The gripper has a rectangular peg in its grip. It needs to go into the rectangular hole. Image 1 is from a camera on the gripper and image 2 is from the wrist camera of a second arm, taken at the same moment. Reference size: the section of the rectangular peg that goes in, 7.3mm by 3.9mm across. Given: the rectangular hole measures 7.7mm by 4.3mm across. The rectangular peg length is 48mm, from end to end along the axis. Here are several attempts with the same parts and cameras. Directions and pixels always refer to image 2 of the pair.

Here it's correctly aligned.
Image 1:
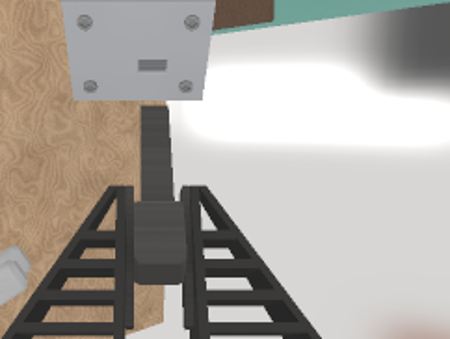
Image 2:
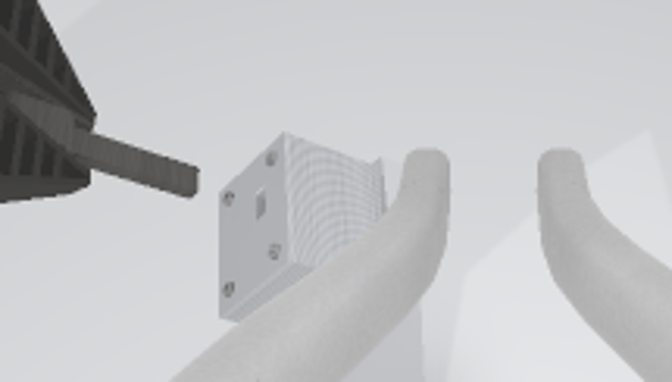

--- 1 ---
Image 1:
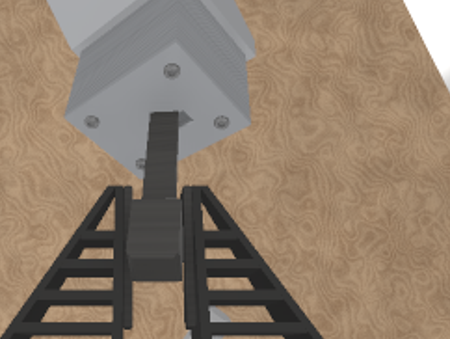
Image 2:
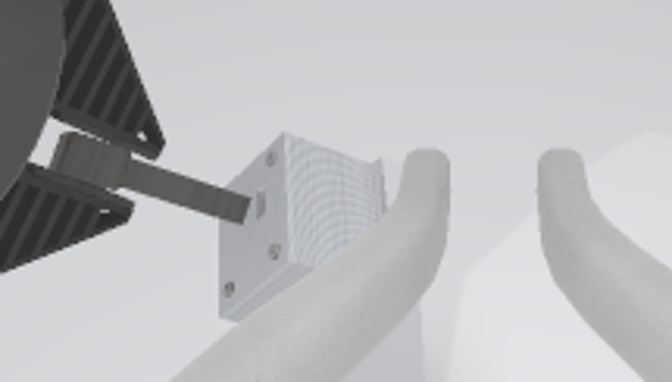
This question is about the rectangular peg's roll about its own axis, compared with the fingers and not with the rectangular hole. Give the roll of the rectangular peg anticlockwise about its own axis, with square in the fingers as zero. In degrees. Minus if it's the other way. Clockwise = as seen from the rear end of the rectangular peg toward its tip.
7

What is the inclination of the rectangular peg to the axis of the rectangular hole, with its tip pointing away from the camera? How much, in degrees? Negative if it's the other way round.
-5

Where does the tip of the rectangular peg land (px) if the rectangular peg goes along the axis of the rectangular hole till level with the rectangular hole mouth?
(250, 213)

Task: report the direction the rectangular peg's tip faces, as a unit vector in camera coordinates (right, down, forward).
[0.77, 0.32, 0.55]

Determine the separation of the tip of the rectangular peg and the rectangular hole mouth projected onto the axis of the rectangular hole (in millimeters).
1.6 mm
